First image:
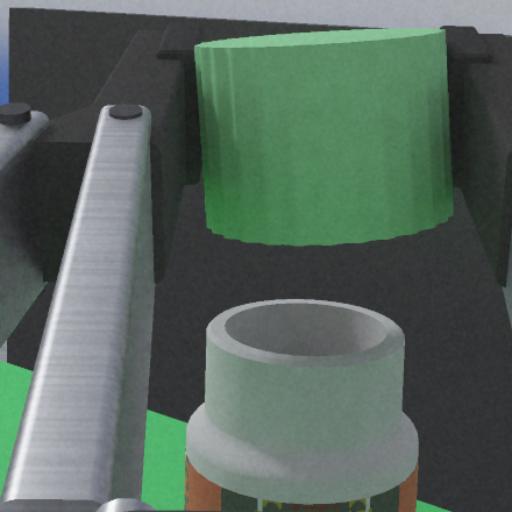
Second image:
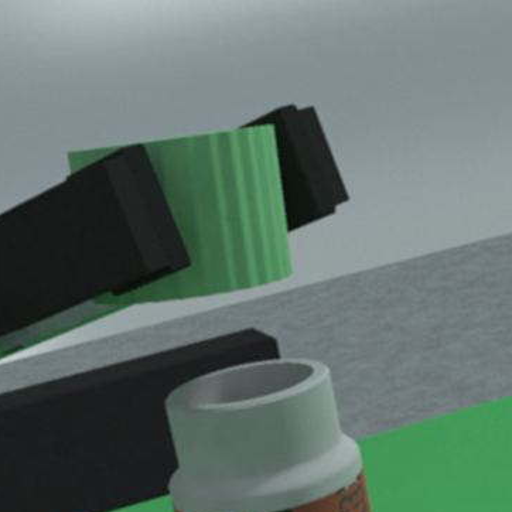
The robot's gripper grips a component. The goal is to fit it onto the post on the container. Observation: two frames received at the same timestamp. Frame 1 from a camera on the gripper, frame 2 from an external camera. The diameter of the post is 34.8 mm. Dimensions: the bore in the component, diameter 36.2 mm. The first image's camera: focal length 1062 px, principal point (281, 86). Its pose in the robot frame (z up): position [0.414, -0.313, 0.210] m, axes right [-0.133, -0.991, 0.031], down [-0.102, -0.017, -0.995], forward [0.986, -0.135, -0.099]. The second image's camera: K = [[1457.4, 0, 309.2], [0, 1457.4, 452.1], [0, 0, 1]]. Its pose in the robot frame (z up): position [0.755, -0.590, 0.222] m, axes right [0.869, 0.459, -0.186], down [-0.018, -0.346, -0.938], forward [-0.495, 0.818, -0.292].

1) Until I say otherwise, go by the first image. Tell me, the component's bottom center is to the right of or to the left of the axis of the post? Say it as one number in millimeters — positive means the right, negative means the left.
+3

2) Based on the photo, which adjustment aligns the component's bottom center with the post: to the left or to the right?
left

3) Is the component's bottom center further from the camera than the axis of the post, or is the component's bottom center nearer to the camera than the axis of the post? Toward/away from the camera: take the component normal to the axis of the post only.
nearer

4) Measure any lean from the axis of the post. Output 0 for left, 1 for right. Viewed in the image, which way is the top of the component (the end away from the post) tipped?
0
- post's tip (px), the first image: (305, 327)
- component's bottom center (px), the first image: (329, 215)
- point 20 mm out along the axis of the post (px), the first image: (309, 216)
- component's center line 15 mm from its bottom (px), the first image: (324, 126)
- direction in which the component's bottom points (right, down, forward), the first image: [0.06, 0.99, 0.09]
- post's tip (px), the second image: (246, 382)
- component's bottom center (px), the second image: (192, 286)
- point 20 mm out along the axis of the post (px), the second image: (227, 289)
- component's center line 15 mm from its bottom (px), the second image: (181, 213)
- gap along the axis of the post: 22 mm
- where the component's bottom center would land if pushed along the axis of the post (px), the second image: (214, 387)
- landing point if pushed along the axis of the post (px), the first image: (325, 340)

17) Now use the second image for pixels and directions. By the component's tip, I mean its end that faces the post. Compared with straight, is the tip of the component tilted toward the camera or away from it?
The tip is tilted 3.8° toward the camera.
